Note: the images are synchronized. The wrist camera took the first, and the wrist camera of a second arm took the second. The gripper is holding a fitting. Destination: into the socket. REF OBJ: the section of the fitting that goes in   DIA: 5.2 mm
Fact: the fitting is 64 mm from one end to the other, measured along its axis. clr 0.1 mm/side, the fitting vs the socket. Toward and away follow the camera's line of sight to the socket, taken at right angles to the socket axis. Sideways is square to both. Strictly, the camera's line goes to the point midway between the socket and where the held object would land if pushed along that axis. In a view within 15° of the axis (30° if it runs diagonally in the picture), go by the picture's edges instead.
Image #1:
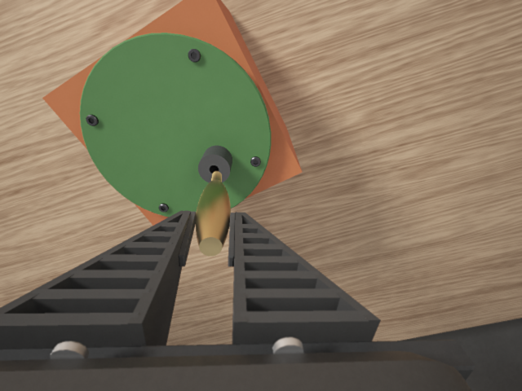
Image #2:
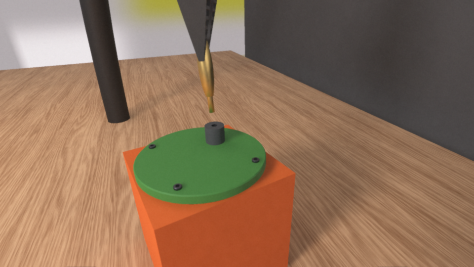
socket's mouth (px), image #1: (214, 169)
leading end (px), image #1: (216, 175)
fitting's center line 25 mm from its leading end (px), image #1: (215, 195)
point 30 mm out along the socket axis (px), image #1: (204, 194)
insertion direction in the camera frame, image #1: [0.00, -0.47, 0.88]
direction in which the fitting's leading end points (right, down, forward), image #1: [-0.11, -0.40, 0.91]
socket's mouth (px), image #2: (214, 125)
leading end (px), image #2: (212, 112)
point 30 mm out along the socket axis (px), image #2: (212, 93)
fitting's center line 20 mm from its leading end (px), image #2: (208, 90)
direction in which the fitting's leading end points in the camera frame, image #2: [0.11, 0.93, 0.35]
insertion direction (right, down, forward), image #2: [0.03, 0.89, 0.45]
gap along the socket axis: 11.8 mm
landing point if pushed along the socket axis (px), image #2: (212, 123)
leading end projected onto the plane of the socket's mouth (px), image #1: (219, 167)
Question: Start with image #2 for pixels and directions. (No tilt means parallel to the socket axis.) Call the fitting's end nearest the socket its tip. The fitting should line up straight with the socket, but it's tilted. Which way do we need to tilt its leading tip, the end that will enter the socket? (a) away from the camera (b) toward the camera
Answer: a
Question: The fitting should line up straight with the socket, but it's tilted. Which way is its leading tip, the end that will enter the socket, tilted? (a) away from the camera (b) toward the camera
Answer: b
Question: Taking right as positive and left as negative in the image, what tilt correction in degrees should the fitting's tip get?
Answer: -4°
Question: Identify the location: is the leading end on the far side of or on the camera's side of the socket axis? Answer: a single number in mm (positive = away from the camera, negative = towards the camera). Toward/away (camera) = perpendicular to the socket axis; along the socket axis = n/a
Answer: 3.4
